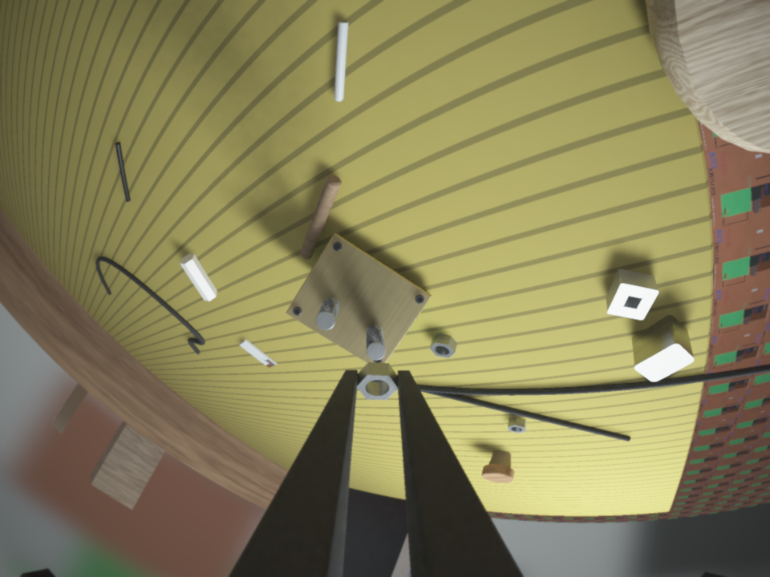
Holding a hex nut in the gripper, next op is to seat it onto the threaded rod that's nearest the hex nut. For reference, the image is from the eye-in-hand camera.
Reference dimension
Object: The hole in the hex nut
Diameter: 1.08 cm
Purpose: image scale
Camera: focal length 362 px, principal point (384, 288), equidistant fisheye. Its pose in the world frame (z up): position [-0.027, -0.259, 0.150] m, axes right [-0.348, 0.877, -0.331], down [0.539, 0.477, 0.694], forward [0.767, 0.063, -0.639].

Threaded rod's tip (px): (376, 351)
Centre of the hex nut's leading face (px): (377, 374)
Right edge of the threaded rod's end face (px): (385, 350)
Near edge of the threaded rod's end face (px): (375, 342)
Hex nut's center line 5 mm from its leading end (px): (377, 382)
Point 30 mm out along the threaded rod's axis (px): (378, 375)
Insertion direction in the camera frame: [-0.05, -0.18, 0.98]
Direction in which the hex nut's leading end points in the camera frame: [-0.01, -0.52, 0.85]
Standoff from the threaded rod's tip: 19.3 mm
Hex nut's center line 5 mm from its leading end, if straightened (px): (377, 379)
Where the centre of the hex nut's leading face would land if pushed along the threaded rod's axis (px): (376, 359)

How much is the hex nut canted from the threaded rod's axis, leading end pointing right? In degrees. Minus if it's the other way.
4

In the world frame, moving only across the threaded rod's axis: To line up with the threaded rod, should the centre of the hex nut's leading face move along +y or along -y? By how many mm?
2.0 mm -y

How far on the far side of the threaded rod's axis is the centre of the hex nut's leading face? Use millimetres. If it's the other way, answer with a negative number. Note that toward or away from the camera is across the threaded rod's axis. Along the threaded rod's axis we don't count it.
4.2

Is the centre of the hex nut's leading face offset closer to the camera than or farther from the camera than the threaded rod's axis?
Farther

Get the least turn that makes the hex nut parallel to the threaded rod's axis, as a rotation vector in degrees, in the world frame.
[5, -20, 6]

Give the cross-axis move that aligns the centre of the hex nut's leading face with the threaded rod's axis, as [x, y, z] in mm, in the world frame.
[-2.8, -2.0, -2.4]

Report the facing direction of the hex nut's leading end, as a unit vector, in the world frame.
[0.37, -0.20, -0.90]

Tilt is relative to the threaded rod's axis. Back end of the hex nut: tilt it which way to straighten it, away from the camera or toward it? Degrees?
Toward the camera, 21°

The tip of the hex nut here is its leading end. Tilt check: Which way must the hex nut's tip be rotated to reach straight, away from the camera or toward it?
The tip must be rotated 21° away from the camera.
